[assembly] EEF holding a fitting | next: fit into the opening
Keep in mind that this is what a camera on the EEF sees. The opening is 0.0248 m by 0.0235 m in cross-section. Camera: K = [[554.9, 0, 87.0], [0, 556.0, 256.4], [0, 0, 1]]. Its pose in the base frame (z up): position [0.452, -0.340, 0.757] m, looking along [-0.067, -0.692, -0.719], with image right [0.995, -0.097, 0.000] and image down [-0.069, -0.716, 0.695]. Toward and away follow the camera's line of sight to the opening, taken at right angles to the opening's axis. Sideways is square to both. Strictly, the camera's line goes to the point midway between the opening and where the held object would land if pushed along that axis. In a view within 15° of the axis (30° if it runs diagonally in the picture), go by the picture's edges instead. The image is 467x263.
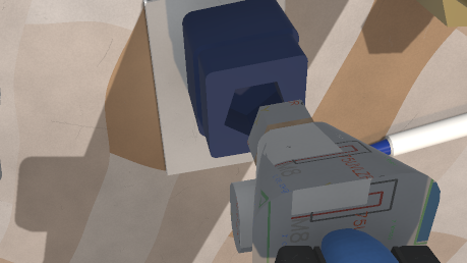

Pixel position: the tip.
[278, 126]

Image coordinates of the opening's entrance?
[256, 110]

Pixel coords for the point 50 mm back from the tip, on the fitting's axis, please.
[325, 224]

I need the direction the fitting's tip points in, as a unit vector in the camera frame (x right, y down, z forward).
[0.00, -0.69, 0.72]

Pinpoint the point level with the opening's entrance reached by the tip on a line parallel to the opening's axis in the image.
[257, 81]

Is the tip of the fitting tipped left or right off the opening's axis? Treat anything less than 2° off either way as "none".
none

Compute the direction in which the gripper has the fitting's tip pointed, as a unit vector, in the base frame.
[0.00, 0.00, -1.00]

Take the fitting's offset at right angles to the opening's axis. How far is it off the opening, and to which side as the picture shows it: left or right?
4.7 mm to the right

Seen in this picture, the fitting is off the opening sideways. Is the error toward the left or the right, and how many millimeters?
Toward the right, 4.7 mm

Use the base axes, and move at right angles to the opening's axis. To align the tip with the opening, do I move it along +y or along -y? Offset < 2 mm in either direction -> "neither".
-y

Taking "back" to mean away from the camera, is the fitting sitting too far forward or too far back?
too far forward

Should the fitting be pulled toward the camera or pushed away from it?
pushed

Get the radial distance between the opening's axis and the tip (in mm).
11.9 mm
